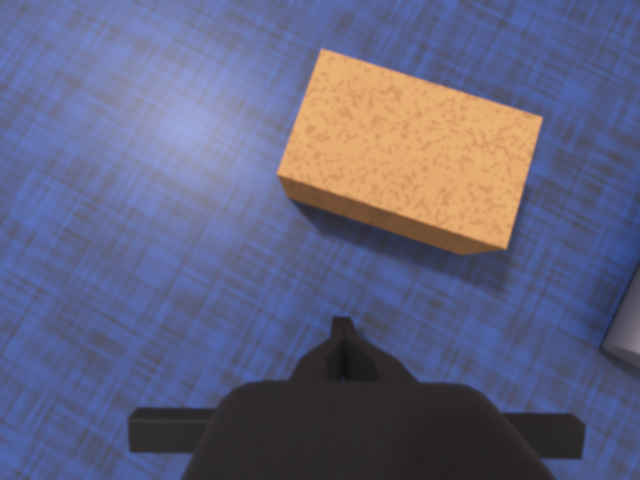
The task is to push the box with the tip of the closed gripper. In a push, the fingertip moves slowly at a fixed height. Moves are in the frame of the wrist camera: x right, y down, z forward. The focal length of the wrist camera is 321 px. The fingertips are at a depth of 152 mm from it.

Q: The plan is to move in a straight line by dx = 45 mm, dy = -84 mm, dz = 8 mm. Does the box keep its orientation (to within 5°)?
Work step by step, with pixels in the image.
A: The push goes from (341, 335) to (429, 161).
In the image, it goes mostly up.
The center of mass is at (398, 162). Projected to the push's height, it's at (395, 166).
The push's line passes right of the center of mass.
Pushing up, right of the center of mass, turns it counterclockwise.
Answer: No

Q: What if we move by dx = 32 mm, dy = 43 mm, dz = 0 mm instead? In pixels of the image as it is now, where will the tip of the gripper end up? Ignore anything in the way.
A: (408, 427)
